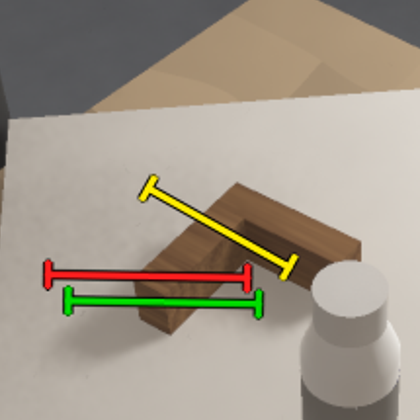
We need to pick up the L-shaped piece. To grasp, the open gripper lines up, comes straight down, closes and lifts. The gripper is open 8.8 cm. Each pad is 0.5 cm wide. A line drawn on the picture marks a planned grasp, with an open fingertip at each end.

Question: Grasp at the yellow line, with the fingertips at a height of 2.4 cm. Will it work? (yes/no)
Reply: yes
